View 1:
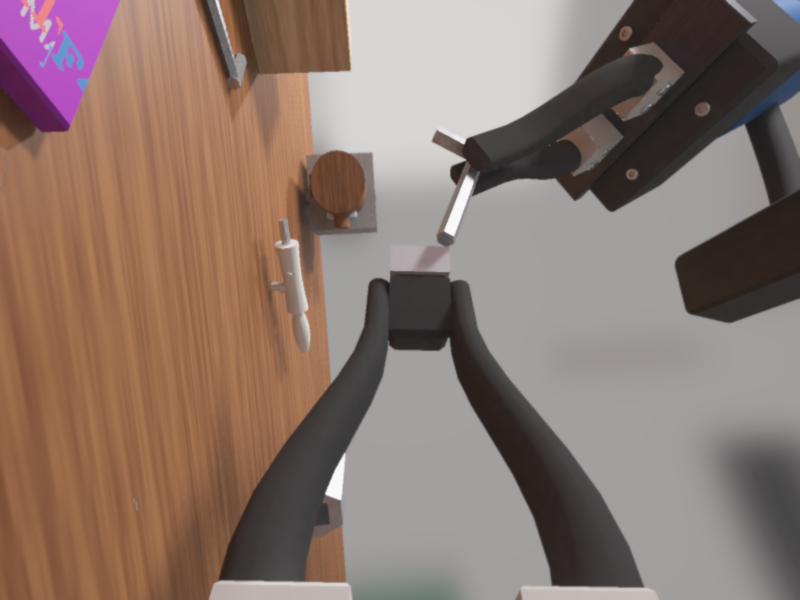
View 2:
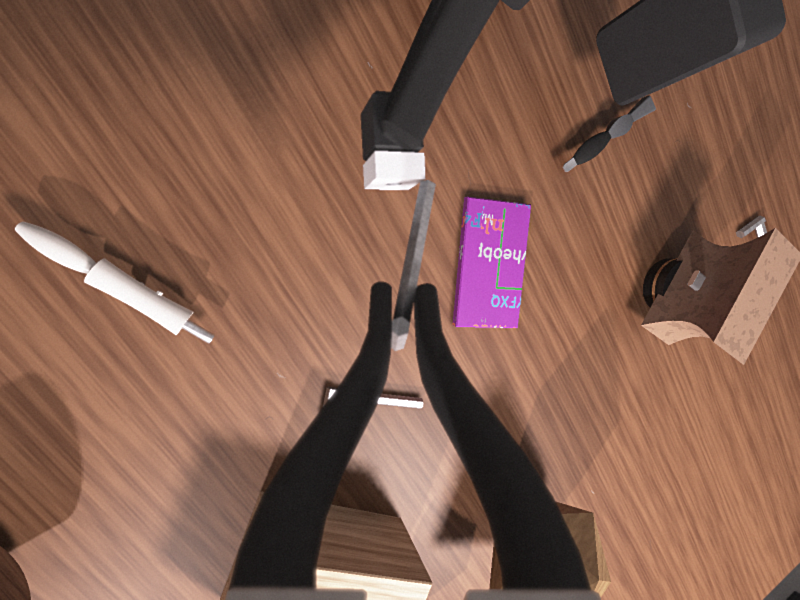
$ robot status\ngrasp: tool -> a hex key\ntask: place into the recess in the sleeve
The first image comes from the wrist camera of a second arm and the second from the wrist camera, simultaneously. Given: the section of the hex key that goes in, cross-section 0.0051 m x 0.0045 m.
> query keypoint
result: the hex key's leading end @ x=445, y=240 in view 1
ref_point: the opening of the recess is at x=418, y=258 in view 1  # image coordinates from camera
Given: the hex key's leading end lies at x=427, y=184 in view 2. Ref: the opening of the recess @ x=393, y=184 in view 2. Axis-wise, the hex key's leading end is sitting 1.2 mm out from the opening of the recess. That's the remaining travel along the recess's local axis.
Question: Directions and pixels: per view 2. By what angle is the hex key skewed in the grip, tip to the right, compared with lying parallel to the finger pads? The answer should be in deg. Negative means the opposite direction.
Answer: 9

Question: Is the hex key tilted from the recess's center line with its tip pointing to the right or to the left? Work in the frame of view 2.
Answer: right

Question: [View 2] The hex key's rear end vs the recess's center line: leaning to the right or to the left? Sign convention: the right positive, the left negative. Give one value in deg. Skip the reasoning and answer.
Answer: -12

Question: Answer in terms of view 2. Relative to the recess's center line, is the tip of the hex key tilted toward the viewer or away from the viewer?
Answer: away

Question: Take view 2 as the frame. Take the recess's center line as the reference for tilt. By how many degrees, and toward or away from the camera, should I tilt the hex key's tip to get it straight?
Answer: 23 degrees, toward the camera.

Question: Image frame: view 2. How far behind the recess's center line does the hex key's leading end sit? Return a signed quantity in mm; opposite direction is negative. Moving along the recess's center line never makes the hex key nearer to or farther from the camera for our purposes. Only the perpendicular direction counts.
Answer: -3.2

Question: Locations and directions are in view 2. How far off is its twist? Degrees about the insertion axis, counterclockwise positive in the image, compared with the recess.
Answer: +16
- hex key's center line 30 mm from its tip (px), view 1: x=469, y=178
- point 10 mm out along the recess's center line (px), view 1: x=418, y=226
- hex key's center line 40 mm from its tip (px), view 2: x=402, y=316
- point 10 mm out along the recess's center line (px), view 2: x=395, y=218
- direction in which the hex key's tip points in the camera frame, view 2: [0.18, -0.93, 0.32]
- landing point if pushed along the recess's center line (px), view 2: x=427, y=180
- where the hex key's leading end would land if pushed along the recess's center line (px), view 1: x=445, y=244

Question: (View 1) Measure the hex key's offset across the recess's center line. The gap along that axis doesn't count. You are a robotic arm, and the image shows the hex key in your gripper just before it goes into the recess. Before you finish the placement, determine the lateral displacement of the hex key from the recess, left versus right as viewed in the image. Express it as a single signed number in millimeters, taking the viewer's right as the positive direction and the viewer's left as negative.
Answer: +7.0 mm

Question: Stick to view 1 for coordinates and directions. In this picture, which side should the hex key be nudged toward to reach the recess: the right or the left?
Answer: It should be nudged toward the left.
